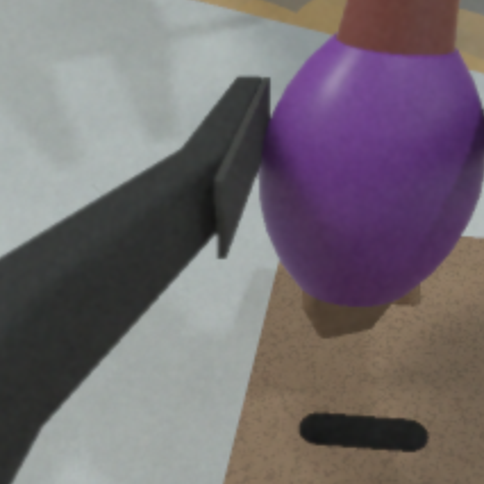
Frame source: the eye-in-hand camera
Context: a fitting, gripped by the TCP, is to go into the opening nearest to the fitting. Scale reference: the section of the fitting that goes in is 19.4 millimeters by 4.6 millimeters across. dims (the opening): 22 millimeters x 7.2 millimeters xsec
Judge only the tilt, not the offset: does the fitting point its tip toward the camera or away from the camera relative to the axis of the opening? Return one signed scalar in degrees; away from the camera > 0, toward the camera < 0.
-2

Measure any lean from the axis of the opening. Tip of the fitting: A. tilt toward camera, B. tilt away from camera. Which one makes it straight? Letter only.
B

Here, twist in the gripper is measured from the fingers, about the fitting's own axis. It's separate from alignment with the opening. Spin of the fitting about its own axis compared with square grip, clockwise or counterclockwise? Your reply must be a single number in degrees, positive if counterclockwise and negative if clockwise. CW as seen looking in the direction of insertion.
31

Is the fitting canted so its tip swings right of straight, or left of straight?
Left

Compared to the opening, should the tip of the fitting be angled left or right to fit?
Right.

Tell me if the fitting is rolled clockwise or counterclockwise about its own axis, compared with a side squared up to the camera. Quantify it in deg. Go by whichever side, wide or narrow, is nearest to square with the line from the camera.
35° counterclockwise

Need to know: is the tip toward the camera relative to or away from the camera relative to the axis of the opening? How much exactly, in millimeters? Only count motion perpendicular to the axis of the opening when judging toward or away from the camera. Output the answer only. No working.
9.7 mm away

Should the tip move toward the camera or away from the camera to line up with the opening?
toward

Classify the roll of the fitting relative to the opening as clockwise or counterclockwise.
counterclockwise

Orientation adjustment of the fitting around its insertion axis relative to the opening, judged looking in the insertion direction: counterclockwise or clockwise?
clockwise
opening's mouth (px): (363, 431)
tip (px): (345, 329)
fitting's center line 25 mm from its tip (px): (368, 200)
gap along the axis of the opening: 12.1 mm
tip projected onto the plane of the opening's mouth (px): (340, 387)
